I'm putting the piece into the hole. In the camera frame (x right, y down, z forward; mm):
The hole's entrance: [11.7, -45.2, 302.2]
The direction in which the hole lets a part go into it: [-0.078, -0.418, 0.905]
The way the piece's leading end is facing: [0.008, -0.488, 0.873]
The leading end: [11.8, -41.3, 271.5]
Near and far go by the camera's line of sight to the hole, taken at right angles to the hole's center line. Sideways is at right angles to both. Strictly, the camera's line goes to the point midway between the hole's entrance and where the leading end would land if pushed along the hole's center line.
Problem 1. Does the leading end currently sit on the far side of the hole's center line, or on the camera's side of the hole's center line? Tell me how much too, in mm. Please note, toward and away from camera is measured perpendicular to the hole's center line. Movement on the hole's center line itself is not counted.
camera's side, 9 mm
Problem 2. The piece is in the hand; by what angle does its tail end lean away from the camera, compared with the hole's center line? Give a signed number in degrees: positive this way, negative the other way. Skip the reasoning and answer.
2
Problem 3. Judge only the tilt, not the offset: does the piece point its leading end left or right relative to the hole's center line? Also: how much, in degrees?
right, 6 deg
